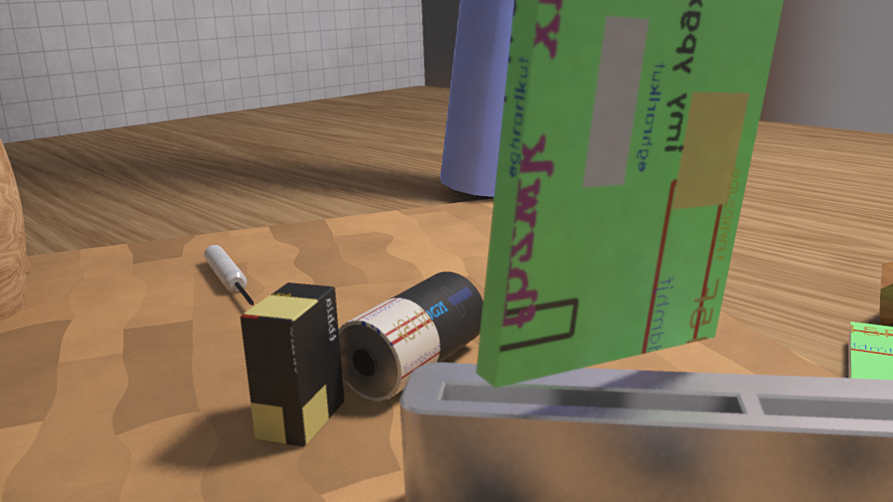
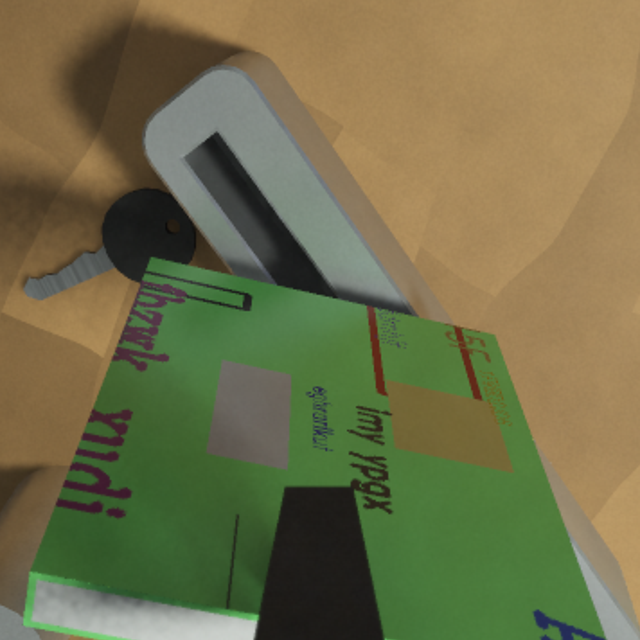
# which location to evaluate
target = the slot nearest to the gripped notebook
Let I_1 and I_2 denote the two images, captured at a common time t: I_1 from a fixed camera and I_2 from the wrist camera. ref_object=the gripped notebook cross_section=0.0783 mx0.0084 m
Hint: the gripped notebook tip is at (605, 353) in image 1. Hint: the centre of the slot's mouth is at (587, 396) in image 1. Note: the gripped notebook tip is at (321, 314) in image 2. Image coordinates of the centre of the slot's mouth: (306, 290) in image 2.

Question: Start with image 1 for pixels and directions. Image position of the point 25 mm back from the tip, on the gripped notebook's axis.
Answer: (618, 266)
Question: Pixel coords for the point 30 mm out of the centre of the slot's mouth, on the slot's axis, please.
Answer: (590, 293)
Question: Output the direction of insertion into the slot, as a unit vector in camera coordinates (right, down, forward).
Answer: [0.03, 0.95, 0.32]
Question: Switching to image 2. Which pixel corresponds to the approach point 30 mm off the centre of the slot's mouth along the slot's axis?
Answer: (293, 327)
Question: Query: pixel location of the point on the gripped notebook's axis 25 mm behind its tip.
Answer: (322, 356)
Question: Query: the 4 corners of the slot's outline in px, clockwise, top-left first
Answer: (182, 158), (216, 131), (420, 413), (386, 434)
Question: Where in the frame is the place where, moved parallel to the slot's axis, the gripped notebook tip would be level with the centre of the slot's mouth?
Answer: (325, 300)
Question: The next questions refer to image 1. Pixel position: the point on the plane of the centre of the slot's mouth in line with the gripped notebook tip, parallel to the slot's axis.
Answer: (603, 392)
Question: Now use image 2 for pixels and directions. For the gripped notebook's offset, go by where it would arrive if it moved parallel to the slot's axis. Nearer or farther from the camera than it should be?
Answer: farther
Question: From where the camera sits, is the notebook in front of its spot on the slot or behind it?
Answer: behind
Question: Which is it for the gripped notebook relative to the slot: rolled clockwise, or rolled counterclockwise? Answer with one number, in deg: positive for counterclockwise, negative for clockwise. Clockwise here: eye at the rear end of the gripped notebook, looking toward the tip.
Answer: 40
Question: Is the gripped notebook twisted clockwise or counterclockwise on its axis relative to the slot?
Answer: Counterclockwise
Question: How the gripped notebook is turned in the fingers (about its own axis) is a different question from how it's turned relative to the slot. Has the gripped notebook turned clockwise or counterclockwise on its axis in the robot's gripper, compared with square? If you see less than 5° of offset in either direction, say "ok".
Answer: Clockwise
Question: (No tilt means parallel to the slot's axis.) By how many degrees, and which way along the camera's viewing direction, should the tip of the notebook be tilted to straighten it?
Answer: 3° away from the camera
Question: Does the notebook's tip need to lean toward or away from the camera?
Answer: It needs to lean away from the camera.
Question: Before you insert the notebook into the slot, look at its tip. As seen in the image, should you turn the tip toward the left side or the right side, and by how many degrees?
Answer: The right side, 6 degrees
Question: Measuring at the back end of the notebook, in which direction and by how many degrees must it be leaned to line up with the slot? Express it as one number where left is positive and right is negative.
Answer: +6°
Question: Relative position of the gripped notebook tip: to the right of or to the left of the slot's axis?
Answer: Right
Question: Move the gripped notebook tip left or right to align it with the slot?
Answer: Left
